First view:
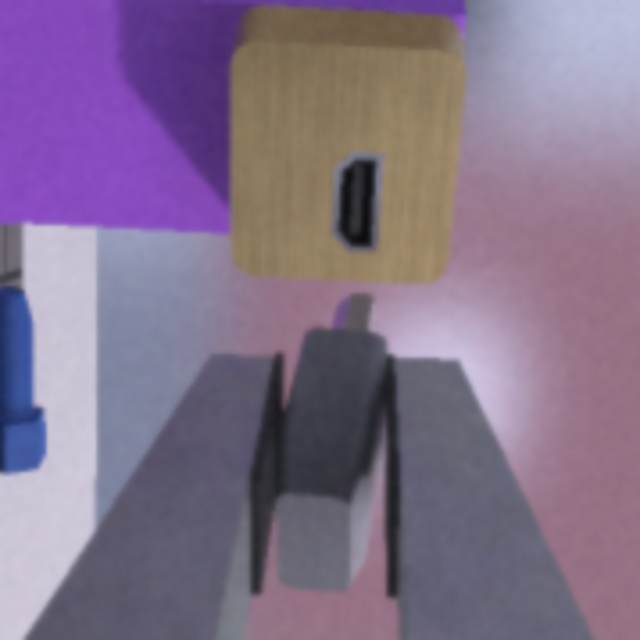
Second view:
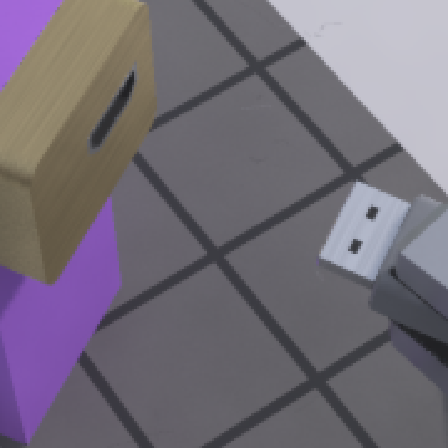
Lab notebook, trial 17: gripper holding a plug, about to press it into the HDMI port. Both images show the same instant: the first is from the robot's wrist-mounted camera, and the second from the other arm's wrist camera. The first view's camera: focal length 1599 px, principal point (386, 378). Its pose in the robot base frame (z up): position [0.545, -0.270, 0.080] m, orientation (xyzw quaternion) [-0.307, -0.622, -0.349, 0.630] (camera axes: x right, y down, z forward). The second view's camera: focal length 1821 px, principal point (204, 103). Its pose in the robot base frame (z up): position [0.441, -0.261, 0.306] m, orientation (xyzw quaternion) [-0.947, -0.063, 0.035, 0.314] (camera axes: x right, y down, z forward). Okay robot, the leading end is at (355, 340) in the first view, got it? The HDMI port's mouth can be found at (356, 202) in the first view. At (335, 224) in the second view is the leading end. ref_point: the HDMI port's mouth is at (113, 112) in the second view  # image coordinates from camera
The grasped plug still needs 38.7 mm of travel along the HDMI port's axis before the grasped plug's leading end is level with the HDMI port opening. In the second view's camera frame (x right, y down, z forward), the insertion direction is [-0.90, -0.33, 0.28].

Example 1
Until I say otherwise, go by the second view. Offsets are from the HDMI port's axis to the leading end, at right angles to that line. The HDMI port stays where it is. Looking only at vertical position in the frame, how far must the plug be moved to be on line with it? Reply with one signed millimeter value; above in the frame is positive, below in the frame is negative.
+4 mm
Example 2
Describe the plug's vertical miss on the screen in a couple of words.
Too far down
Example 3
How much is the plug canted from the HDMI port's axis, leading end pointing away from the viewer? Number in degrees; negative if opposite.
-5
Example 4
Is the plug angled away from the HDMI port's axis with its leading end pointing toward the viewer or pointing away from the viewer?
Toward
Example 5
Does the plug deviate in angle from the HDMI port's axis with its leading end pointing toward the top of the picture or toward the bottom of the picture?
Up
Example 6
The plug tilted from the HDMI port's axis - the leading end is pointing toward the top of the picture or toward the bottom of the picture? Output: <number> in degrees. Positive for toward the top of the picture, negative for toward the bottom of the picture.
+3
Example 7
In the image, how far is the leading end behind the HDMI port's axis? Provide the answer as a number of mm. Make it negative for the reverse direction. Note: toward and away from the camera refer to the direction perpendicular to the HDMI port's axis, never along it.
-3
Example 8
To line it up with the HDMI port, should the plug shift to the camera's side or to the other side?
the other side
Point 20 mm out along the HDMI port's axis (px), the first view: (354, 283)
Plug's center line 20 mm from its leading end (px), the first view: (333, 447)
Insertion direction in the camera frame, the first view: [0.00, -0.61, 0.79]
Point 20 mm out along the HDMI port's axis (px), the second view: (231, 157)
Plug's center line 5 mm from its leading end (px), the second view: (366, 238)
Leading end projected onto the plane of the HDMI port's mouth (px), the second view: (99, 134)
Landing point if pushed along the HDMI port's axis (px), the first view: (359, 174)
